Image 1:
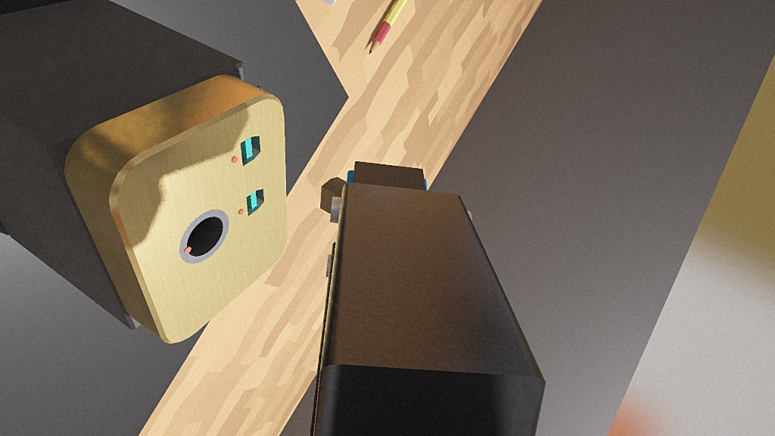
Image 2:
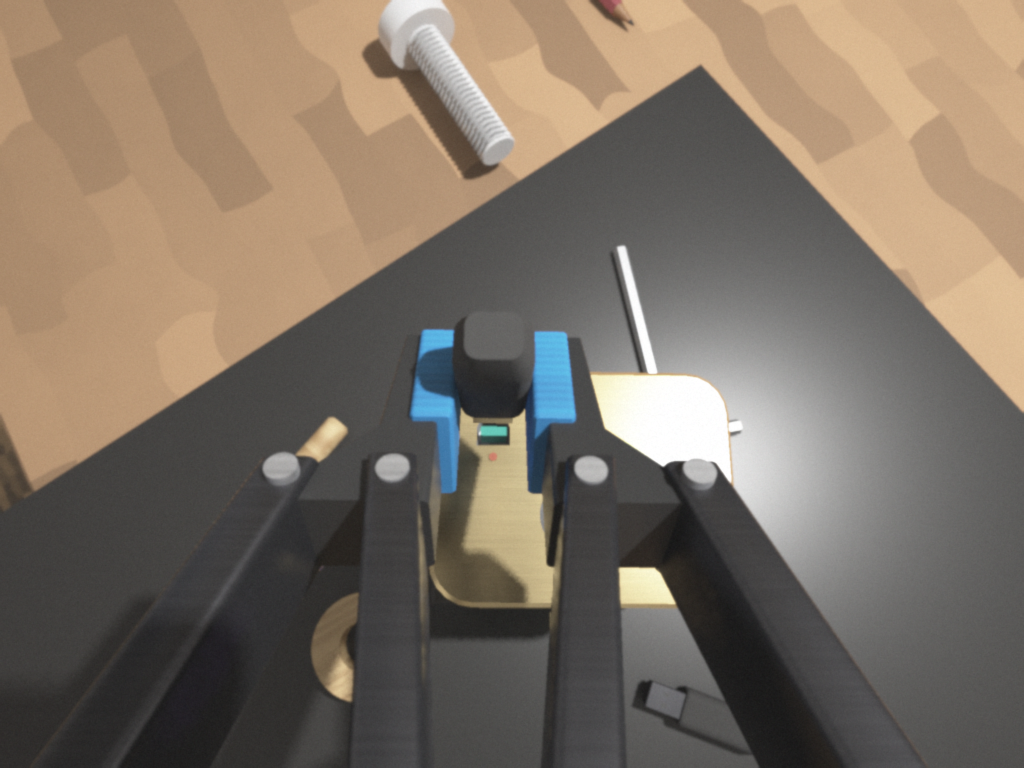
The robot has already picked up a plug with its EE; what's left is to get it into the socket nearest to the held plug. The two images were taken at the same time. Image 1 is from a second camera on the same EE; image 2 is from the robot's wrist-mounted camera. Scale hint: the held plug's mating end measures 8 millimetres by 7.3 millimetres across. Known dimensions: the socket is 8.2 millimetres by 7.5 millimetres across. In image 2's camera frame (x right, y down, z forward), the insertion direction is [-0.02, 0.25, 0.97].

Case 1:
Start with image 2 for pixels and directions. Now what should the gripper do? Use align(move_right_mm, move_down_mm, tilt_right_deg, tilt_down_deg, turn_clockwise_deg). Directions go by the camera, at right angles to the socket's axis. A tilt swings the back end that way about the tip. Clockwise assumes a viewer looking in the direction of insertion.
align(0.0, 0.0, 0, 0, 0)
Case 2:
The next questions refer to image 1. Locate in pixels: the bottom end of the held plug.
[328, 190]
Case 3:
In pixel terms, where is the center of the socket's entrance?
[250, 149]
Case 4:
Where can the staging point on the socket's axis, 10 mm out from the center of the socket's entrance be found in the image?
[277, 163]
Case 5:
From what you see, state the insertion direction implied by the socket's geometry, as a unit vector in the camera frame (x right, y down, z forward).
[-0.85, -0.45, 0.29]
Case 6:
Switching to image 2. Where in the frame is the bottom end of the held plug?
[493, 406]
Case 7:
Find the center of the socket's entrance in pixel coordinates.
[493, 430]
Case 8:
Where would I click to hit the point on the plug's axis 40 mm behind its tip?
[494, 346]
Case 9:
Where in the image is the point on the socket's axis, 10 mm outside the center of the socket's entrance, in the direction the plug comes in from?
[493, 422]
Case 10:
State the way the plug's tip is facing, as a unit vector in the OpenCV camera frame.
[-0.03, 0.25, 0.97]
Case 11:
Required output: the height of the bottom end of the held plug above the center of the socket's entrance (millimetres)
28 mm
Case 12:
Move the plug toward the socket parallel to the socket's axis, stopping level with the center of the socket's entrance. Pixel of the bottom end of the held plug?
[493, 430]
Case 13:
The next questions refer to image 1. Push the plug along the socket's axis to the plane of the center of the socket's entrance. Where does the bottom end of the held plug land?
[251, 149]
